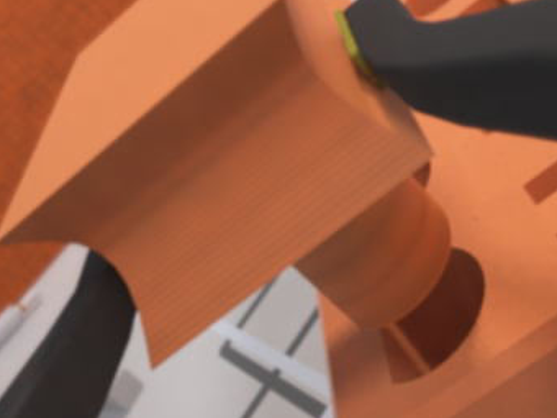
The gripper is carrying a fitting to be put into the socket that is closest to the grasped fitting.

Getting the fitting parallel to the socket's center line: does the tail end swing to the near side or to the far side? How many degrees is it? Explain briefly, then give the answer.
If it were straight, the fitting would be seen about 58° from end-on
It's seen about 55° from end-on
Its tail end leans 58 - 55 = 3° to the near side, so its leading end points to the far side
Answer: 3° to the far side

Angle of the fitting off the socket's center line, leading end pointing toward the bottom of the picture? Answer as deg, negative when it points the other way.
-1
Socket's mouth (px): x=417, y=311
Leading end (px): x=388, y=264
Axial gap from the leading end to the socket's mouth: 8.3 mm
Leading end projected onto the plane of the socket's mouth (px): x=425, y=300
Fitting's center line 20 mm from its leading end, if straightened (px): x=294, y=169
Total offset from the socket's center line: 1.9 mm
